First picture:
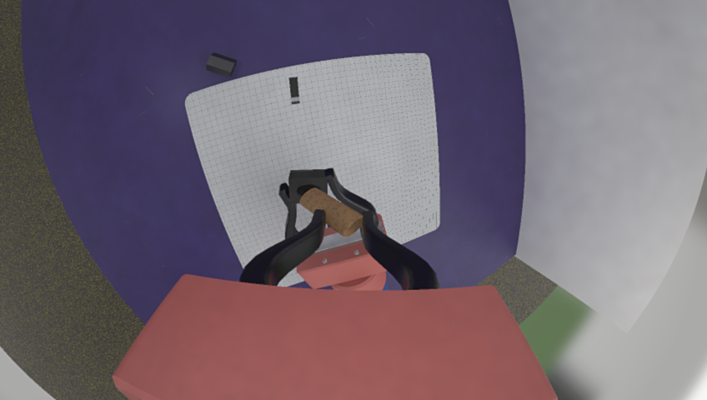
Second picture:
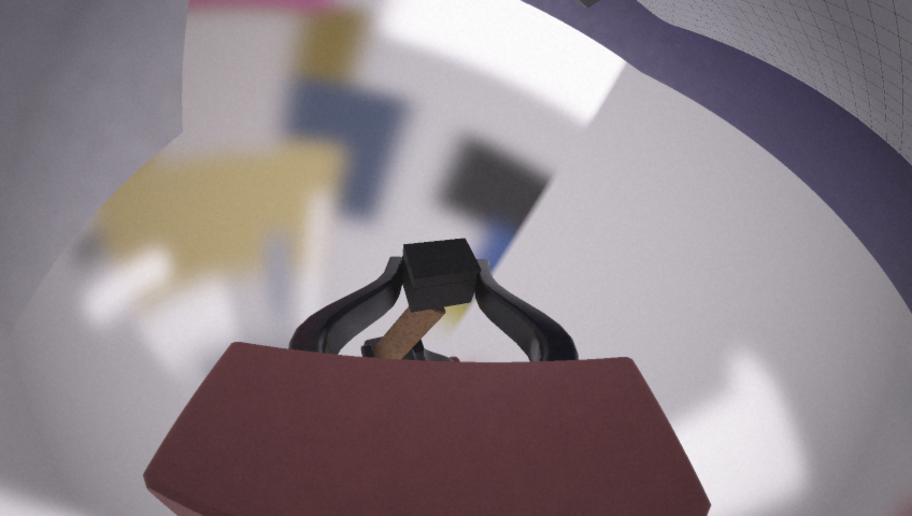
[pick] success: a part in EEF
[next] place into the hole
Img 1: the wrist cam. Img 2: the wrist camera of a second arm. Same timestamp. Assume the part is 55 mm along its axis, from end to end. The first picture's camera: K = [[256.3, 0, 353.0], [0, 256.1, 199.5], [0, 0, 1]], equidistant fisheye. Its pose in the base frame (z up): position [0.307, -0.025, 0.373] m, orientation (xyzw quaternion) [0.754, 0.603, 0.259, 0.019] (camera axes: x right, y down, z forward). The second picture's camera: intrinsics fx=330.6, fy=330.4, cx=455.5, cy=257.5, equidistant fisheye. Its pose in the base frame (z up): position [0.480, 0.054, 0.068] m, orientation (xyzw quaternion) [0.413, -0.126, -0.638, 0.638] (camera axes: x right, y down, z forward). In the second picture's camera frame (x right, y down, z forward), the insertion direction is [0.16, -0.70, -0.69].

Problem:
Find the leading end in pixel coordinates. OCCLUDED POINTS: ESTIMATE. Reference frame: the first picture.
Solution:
(308, 195)

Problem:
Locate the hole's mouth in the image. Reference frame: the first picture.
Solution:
(308, 191)

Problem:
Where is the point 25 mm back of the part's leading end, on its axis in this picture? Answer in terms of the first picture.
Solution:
(326, 208)

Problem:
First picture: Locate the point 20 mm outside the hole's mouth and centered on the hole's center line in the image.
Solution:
(308, 201)

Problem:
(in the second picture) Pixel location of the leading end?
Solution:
(433, 303)

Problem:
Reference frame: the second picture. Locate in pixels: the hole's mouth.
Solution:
(435, 290)

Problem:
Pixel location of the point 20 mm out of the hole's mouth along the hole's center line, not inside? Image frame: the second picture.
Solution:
(431, 313)

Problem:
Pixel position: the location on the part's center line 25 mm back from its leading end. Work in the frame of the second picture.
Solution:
(408, 330)

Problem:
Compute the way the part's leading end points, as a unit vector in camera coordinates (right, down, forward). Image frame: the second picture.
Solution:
[0.59, -0.69, -0.42]

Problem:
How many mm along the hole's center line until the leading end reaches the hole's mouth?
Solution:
10.5 mm

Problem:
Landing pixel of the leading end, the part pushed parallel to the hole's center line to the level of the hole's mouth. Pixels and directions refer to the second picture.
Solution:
(435, 290)

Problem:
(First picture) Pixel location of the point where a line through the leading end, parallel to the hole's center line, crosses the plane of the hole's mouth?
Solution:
(308, 190)

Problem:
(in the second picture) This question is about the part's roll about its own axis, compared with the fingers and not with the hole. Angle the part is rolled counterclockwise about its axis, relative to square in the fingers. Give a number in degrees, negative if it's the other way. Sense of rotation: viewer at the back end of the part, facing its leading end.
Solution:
27

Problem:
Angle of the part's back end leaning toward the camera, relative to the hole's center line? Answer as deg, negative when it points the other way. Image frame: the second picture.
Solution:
15

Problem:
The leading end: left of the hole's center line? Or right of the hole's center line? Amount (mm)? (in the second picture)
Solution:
0.1 mm left

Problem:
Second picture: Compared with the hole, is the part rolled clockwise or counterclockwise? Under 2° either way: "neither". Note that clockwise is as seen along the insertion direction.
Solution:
counterclockwise

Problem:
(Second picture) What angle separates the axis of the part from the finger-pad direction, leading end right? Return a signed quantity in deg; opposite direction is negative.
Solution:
39
